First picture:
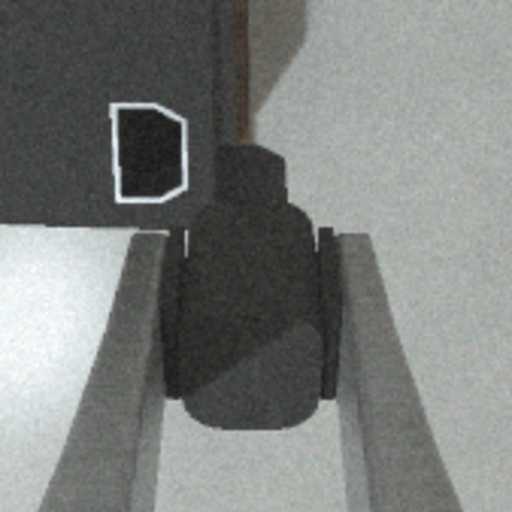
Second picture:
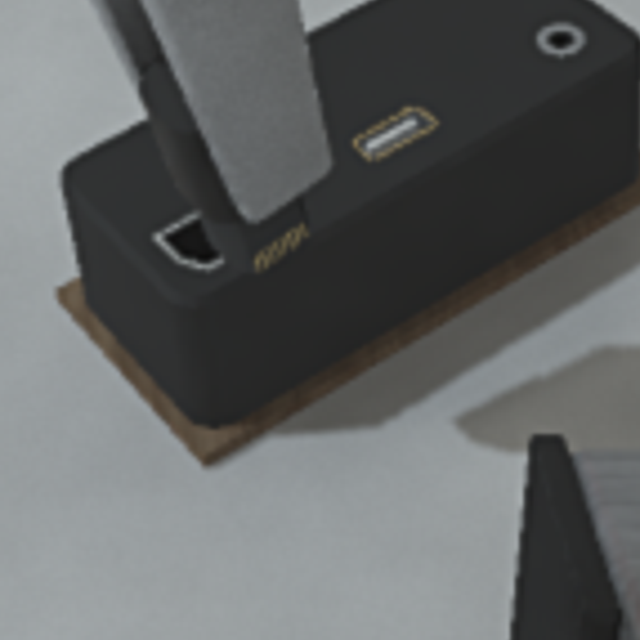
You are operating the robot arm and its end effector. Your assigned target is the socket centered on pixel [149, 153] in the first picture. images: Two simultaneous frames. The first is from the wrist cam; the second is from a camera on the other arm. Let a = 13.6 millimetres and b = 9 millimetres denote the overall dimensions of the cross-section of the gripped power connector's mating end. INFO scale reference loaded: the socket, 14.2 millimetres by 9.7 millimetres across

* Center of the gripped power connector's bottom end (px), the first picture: [251, 187]
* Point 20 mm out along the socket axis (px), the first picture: [126, 203]
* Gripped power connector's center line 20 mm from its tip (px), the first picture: [251, 275]
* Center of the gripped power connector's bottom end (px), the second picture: [265, 236]
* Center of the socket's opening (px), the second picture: [216, 233]
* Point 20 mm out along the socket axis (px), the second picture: [201, 138]
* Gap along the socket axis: 12.2 mm
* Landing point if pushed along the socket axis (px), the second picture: [273, 294]
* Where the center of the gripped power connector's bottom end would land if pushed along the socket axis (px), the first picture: [255, 158]
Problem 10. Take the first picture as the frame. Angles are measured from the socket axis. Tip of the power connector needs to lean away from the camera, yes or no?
Yes
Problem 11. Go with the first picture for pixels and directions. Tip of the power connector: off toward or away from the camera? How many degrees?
Toward, 9.4°
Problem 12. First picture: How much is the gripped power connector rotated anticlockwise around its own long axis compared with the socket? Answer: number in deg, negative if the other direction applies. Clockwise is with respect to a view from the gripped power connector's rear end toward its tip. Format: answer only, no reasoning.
-1.1
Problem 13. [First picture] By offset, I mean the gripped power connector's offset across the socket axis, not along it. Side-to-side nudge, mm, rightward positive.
-15.2 mm
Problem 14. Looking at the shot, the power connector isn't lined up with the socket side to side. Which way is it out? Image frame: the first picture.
Right
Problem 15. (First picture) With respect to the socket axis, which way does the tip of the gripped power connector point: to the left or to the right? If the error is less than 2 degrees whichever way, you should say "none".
Left
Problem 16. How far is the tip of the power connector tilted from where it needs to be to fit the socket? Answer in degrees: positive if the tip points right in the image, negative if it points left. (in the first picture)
-6.2°
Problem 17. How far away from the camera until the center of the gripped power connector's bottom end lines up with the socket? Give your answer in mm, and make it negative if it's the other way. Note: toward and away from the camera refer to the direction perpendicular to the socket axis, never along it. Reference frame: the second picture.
14.0
